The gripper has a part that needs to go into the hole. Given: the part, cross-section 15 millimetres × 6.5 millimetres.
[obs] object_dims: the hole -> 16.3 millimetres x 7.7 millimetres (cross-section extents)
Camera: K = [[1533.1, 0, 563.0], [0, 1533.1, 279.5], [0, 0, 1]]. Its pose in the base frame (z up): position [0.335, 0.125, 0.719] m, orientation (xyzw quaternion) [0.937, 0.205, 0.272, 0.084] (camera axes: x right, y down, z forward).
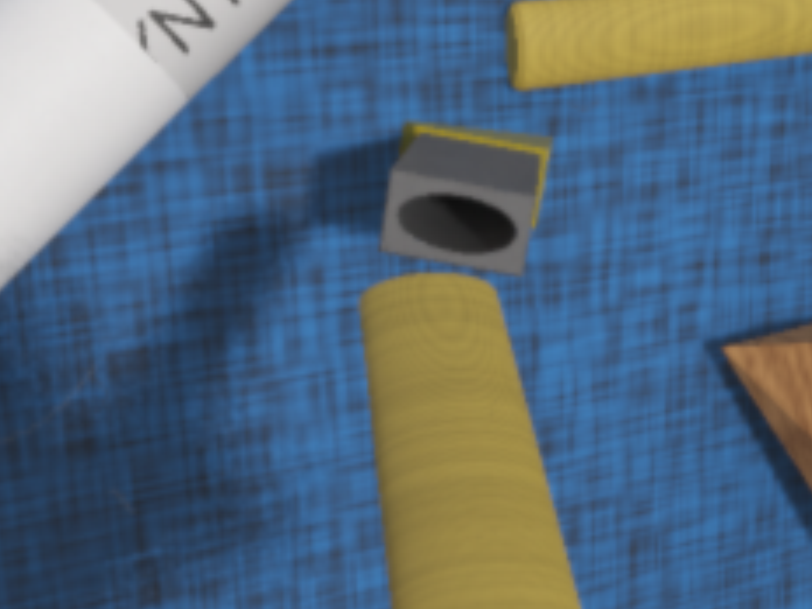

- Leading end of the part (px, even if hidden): (427, 295)
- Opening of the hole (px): (456, 224)
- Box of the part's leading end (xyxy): [368, 276, 486, 313]
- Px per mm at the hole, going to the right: 7.4
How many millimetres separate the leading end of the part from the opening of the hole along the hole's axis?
Unclear when looking along the axis: roughly 33 to 55 mm. A side view would settle it.
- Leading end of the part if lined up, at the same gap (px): (430, 292)
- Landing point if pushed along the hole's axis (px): (454, 226)
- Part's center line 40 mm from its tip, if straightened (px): (385, 400)
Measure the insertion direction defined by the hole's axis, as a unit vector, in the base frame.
[0.46, 0.14, -0.88]
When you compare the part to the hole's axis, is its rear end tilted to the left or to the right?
Right
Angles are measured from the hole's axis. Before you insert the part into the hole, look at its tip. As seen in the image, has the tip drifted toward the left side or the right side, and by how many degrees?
The left side, 10 degrees
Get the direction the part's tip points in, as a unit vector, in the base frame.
[0.17, 0.32, -0.93]
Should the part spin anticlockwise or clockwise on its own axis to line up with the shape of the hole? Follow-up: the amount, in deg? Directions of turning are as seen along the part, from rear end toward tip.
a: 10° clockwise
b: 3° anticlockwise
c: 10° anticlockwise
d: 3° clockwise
a
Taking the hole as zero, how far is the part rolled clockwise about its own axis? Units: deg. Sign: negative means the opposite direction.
-10
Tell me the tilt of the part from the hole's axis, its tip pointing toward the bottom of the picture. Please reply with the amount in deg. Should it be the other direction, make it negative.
-17
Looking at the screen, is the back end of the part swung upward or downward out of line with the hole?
downward
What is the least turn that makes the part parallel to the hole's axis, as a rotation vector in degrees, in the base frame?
[-9, -16, -7]
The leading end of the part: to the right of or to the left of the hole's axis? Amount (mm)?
Left, 0.3 mm
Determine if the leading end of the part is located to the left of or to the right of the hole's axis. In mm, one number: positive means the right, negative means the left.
-0.3
